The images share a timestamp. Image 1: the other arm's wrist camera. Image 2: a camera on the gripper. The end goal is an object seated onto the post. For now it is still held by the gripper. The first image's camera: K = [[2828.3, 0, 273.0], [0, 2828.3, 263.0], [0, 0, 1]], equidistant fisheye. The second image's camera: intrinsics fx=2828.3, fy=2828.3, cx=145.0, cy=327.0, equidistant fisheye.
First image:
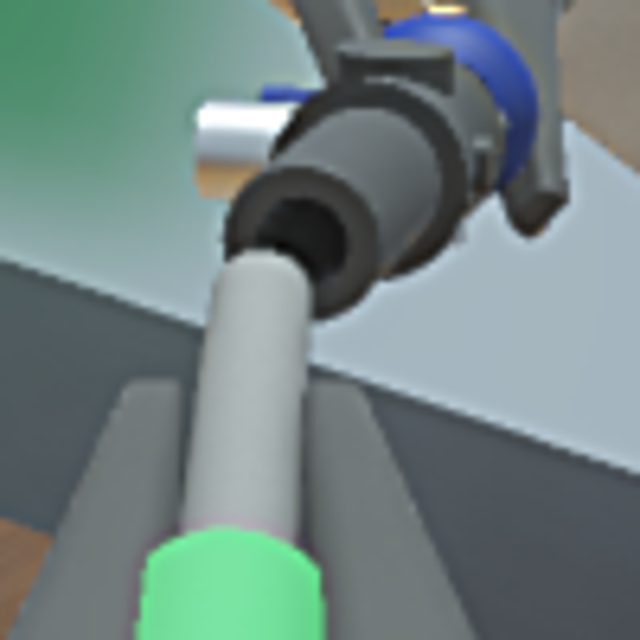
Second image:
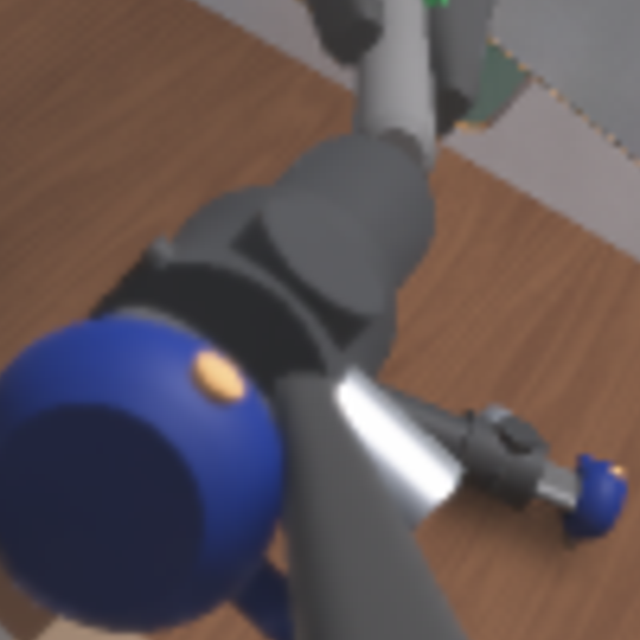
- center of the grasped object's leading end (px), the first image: (301, 243)
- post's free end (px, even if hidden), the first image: (261, 293)
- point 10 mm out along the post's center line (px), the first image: (266, 246)
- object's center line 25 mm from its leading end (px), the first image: (367, 180)
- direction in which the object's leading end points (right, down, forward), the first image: [-0.23, 0.22, -0.95]
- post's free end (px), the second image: (395, 156)
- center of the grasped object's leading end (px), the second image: (358, 212)
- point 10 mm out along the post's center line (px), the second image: (396, 193)
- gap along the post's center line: 15.7 mm
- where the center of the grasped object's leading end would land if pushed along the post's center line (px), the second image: (358, 153)
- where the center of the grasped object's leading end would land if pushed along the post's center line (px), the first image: (297, 318)
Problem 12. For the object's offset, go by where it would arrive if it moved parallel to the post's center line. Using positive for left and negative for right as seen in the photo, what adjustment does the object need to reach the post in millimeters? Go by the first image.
+2.6 mm
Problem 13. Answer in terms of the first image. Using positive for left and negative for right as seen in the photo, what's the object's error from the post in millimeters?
-2.6 mm
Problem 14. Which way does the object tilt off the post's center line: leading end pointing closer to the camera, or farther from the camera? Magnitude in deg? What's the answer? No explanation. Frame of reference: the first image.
6.0 deg closer
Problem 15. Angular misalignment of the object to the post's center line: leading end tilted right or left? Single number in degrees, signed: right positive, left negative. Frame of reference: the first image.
-12.2
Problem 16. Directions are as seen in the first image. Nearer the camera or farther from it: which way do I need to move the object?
Nearer the camera.
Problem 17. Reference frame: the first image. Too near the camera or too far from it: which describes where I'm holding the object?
Too far from it.
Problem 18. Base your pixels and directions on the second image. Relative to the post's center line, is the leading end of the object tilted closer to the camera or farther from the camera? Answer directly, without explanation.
farther
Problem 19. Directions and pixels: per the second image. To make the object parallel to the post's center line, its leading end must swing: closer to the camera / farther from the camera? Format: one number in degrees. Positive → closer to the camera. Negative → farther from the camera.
2.8
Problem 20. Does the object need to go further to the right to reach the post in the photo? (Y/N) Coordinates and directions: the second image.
Y
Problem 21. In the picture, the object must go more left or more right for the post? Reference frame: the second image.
More right
